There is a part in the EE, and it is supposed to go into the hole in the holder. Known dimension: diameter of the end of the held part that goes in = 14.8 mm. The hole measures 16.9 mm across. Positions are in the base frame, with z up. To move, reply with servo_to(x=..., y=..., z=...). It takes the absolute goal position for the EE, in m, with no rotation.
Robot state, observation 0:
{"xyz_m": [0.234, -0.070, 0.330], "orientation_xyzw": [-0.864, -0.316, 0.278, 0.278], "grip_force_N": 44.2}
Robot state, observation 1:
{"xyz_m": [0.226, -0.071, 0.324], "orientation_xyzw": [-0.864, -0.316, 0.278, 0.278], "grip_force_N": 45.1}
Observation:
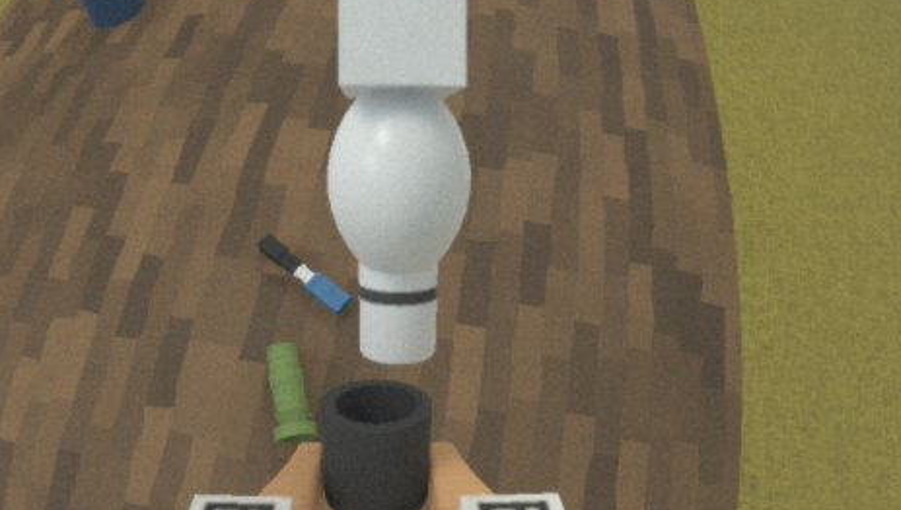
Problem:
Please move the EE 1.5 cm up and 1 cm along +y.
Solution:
servo_to(x=0.226, y=-0.061, z=0.339)
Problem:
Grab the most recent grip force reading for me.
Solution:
45.1 N
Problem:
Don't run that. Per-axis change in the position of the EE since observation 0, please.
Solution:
[-0.008, -0.001, -0.006]
